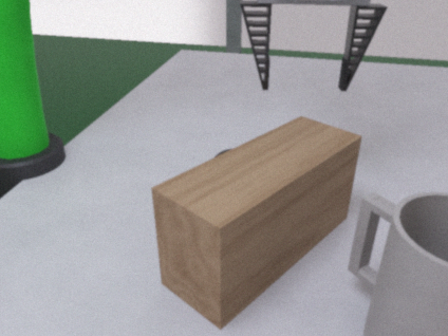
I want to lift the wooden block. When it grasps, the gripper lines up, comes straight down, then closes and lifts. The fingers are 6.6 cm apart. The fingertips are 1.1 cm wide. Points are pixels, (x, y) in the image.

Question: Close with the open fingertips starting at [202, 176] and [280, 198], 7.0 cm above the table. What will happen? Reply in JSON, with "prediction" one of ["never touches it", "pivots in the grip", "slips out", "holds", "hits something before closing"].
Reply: {"prediction": "hits something before closing"}
